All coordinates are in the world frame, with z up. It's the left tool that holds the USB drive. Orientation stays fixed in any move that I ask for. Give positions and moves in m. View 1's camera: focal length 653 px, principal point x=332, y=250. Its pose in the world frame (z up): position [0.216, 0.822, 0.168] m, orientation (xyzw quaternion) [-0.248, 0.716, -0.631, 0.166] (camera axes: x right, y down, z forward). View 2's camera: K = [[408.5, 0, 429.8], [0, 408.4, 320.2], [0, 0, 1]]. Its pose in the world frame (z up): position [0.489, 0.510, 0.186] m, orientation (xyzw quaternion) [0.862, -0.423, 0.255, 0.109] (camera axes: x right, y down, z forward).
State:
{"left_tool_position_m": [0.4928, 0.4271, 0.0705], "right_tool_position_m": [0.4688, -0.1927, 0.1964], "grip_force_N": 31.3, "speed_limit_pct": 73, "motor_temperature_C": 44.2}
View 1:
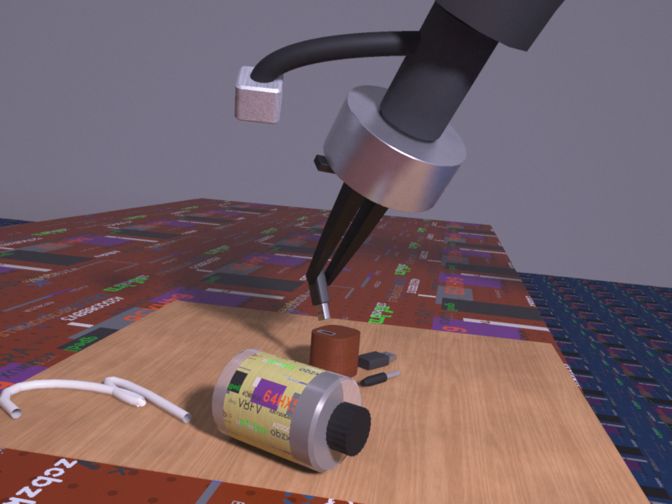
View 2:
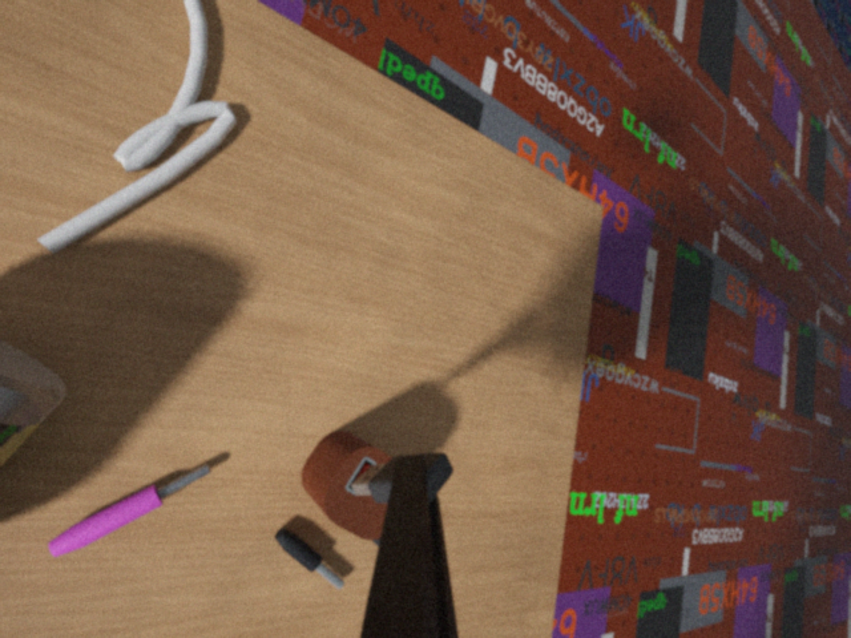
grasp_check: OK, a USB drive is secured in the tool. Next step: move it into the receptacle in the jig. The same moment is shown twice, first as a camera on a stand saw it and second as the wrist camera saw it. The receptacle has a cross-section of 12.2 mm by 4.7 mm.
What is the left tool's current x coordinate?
0.4928
